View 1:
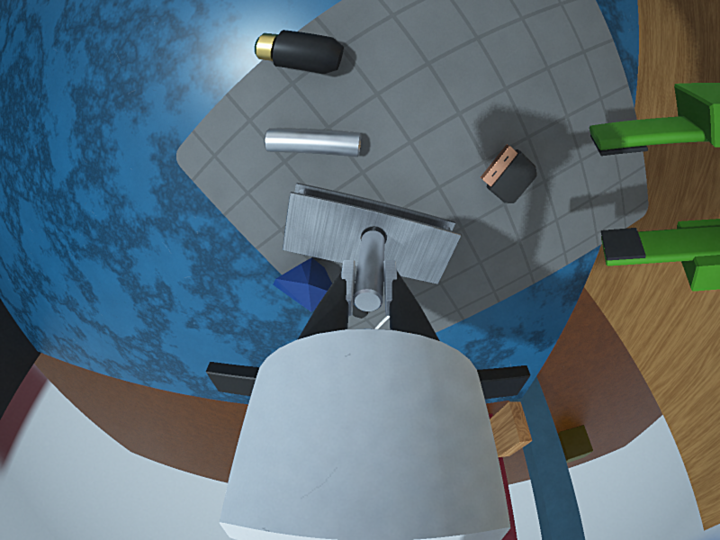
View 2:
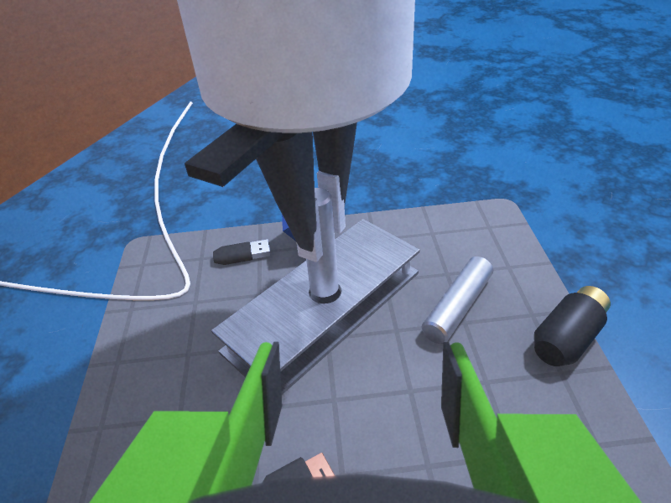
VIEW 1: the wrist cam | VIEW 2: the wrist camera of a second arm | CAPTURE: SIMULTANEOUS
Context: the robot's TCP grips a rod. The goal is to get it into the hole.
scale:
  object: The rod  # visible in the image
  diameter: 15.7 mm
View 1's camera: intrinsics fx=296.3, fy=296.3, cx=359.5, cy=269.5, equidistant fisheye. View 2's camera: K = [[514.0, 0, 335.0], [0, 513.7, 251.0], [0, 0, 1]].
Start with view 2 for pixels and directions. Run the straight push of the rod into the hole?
Not yet. Swing the rod's tail end 3.5° towards the camera, pivoting on its tip. Move the rod 0.8 mm towards the camera. Then push it straight in.
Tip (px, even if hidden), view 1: (373, 239)
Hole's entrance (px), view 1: (373, 237)
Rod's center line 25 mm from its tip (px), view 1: (371, 261)
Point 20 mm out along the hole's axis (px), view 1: (374, 253)
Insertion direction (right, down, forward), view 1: [0.03, -0.58, 0.81]
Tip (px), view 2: (324, 288)
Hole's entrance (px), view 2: (325, 291)
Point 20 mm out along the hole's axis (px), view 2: (322, 265)
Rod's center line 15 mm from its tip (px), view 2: (322, 267)
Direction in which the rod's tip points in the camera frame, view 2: [0.06, 0.77, 0.63]
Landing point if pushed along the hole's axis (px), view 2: (324, 290)
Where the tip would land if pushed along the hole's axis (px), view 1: (373, 238)
